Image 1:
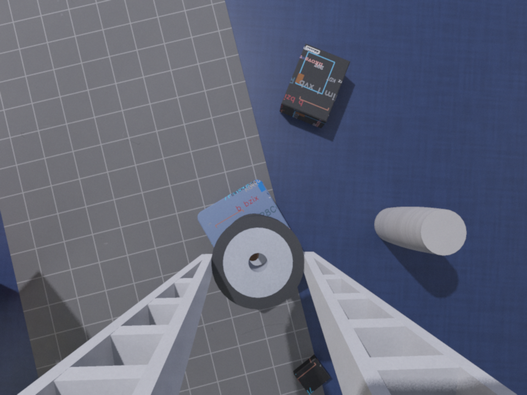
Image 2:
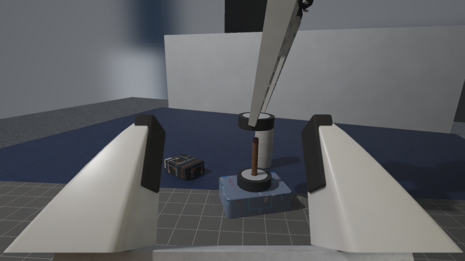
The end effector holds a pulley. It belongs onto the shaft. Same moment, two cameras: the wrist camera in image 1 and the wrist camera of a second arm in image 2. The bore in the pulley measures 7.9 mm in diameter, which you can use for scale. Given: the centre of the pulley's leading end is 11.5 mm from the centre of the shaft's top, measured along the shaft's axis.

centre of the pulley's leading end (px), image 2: (255, 126)
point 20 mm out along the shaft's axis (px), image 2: (256, 119)
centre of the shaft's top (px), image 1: (252, 255)
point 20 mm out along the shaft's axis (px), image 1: (251, 263)
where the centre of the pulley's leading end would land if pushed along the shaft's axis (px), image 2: (255, 136)
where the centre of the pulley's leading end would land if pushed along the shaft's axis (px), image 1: (257, 252)
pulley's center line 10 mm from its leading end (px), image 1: (258, 261)
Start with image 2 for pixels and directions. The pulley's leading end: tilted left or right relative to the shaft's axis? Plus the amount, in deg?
left, 1 deg
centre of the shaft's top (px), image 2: (255, 137)
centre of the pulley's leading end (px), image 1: (257, 257)
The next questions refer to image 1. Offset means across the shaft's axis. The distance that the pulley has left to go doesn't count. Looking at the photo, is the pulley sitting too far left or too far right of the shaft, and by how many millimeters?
Too far right, 2.7 mm
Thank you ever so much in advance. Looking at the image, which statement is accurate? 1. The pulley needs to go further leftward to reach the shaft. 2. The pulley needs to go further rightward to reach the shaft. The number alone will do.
1
